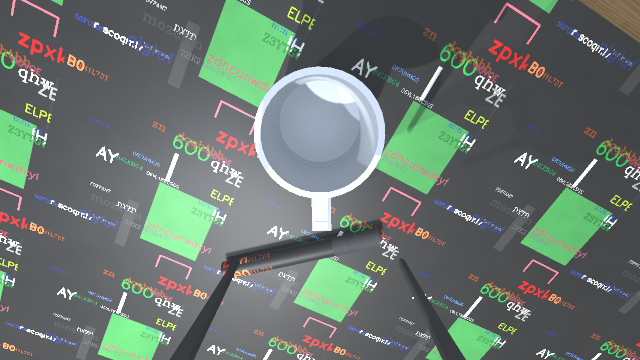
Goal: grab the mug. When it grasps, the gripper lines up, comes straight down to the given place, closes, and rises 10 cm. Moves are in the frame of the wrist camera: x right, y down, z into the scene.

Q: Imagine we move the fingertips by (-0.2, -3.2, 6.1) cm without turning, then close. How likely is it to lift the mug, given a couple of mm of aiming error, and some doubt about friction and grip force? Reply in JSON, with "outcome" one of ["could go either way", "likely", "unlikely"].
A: {"outcome": "likely"}

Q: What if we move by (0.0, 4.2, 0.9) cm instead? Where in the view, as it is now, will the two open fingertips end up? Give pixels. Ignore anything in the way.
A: (243, 329) and (394, 330)

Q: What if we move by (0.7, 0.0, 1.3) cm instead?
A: (258, 254) and (405, 255)

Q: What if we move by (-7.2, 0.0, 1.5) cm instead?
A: (123, 253) and (269, 254)

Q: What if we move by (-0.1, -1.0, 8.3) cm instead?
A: (266, 219) and (369, 220)
